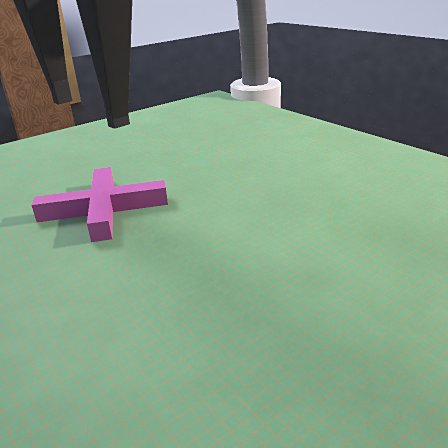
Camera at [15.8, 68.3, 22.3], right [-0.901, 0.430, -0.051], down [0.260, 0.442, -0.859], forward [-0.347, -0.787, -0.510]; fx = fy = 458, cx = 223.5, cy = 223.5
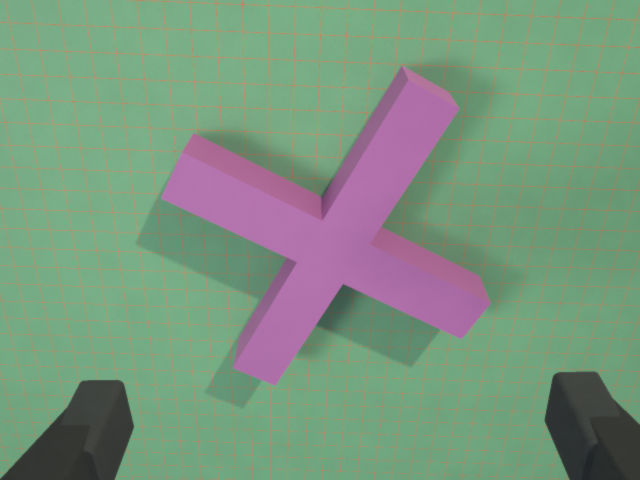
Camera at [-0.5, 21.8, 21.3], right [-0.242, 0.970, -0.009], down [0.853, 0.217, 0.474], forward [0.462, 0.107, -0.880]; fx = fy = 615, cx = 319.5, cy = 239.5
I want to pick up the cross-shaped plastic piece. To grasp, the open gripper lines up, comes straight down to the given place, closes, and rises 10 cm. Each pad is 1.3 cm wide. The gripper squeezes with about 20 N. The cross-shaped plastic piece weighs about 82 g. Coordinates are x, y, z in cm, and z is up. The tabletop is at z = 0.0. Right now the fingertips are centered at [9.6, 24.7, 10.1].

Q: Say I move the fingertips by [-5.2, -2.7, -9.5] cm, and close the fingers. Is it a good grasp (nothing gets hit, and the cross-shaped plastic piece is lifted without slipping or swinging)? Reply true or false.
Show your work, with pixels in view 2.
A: Open fingertips: [143, 74] and [446, 66]
Their height above the table: 0.6 cm
Way in: clear.
The fingers overlap it by 1.4 cm from their tips.
They only catch its edge, so the first finger pushes it aside.
Answer: false

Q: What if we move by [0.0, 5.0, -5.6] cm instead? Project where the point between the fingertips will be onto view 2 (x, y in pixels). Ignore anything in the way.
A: [480, 310]
